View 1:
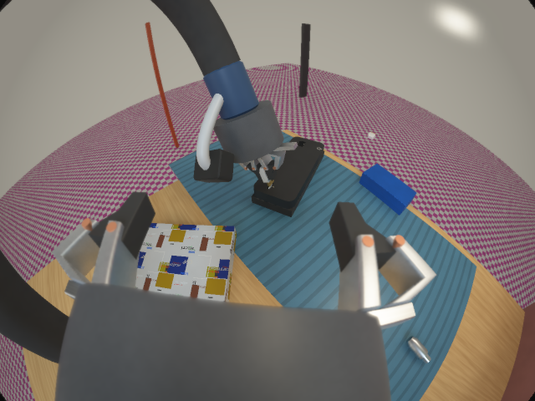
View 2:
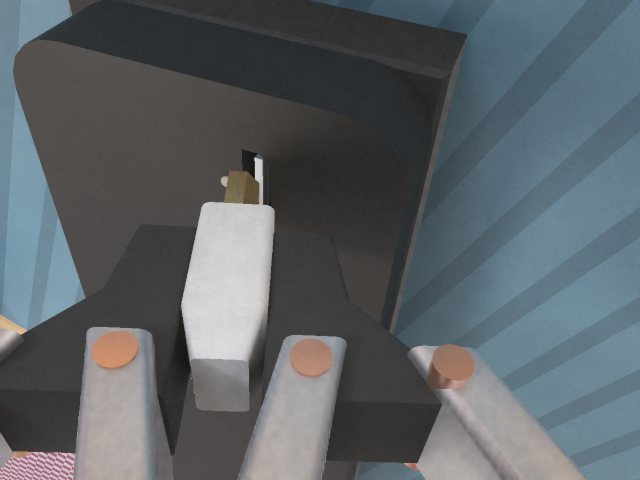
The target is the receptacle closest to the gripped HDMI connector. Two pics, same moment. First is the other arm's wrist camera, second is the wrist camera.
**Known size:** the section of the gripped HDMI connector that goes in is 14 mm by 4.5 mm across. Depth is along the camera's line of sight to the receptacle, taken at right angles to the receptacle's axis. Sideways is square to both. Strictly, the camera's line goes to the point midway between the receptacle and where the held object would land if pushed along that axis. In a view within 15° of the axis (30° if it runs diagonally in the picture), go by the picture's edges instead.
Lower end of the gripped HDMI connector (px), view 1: (270, 184)
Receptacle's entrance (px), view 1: (270, 185)
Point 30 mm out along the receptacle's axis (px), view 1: (269, 170)
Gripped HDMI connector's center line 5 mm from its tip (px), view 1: (269, 181)
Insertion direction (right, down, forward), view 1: [0.02, 0.68, 0.74]
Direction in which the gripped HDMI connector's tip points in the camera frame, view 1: [0.33, 0.75, 0.58]
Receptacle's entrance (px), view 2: (256, 189)
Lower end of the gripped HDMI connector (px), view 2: (245, 205)
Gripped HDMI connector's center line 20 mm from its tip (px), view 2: (232, 304)
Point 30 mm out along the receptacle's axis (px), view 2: (157, 328)
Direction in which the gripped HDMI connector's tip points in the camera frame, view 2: [0.00, -0.70, 0.71]
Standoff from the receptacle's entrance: 3.4 mm
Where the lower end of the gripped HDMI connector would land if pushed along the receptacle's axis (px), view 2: (254, 193)
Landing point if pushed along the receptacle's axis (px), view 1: (270, 185)
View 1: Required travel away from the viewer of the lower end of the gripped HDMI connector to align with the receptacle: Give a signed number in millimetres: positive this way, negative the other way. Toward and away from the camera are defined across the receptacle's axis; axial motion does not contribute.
-0.6
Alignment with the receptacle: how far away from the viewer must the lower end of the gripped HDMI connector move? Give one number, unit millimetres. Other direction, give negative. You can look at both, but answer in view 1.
-0.6
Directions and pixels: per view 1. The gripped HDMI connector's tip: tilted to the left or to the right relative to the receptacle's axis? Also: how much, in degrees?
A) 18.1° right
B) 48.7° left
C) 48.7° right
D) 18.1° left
A
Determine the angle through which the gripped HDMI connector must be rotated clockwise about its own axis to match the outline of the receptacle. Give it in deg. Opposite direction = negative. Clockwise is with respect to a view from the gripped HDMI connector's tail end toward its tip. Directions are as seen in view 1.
-0.6
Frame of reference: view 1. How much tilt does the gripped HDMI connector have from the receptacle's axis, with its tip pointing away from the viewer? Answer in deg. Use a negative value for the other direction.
-9.8
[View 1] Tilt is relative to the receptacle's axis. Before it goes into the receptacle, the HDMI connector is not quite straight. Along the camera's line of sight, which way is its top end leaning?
Away from the camera
